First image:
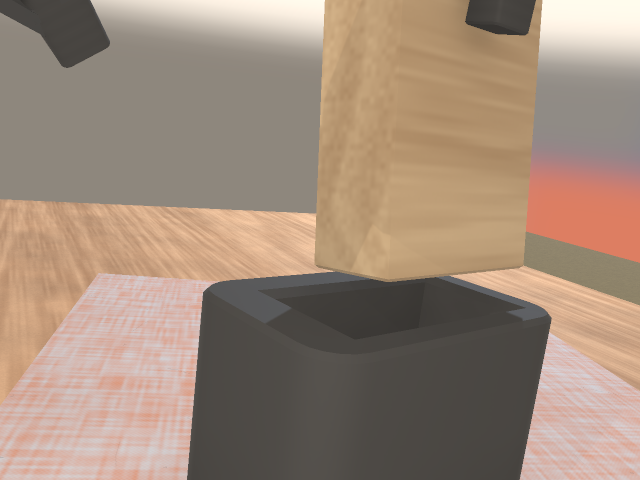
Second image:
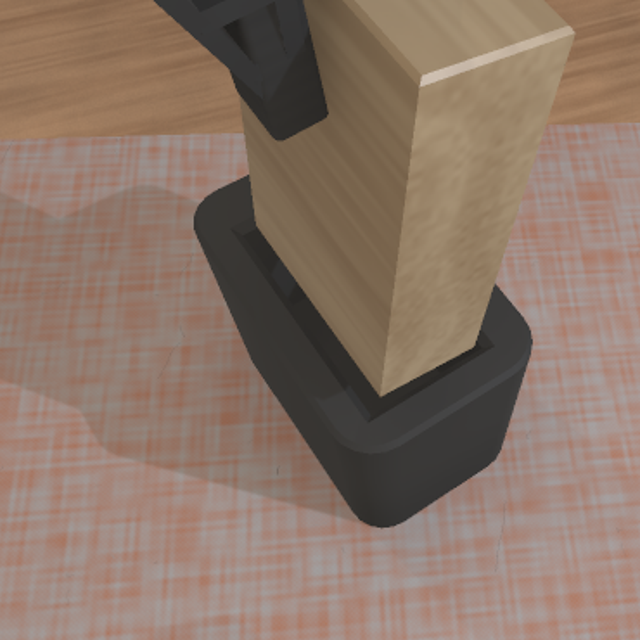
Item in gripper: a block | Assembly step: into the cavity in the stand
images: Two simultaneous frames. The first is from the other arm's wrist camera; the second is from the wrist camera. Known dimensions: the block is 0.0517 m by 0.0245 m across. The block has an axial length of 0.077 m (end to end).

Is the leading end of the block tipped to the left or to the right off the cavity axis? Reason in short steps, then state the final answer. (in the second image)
Leading end at [363, 287]
50 mm back along its center line: [375, 102]
If it were straight, that would be at [343, 115]
The difference has a component of 33.5 px to the right
At about 6.16 px/mm, that's 33.5 / 6.16 = 5.4 mm
Its upper end leans asin(5.4 / 50) = 6° that way, so its leading end points to the left
Final answer: Left
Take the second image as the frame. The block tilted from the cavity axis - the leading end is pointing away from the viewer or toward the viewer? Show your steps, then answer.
If it were straight, the block would be seen about 33° from end-on
It's seen about 37° from end-on
Its upper end leans 37 - 33 = 4° away from the viewer, so its leading end points toward the viewer
Final answer: Toward
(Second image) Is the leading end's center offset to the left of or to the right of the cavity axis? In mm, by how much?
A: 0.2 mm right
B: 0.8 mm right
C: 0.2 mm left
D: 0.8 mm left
B
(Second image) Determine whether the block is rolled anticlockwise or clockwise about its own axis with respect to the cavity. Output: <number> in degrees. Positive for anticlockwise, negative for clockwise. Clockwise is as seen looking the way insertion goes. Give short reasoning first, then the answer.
Across its leading end, its midline runs from [318, 307] to [405, 267]
Matched to the cavity, that would run from [318, 307] to [405, 267]
So it's rolled about 0°
Final answer: 0
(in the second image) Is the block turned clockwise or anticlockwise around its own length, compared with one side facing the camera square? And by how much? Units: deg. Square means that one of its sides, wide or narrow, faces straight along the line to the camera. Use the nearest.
Anticlockwise, 35°
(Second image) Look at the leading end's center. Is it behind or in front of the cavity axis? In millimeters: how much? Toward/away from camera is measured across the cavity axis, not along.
In front, 6.0 mm
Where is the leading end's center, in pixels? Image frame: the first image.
[423, 268]
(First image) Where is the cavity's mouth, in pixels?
[398, 299]
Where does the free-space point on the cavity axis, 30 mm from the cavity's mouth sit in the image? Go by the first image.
[415, 181]
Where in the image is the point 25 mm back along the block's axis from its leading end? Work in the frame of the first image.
[429, 168]
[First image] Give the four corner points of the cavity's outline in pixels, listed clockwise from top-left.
[268, 291], [426, 275], [515, 306], [355, 335]
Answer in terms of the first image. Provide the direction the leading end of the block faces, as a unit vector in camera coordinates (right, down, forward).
[-0.04, 0.99, 0.09]
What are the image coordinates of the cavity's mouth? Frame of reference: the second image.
[359, 285]
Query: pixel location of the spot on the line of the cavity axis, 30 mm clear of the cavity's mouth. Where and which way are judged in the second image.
[348, 202]
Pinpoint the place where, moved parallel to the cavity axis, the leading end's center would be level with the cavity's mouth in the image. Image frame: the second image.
[365, 306]
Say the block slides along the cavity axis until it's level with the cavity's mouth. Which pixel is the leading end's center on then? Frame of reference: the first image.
[418, 299]
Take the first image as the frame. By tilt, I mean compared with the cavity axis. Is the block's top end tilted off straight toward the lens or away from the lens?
Away from the lens, 4 degrees.
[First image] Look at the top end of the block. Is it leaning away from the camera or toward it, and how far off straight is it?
Away from the camera, 4 degrees
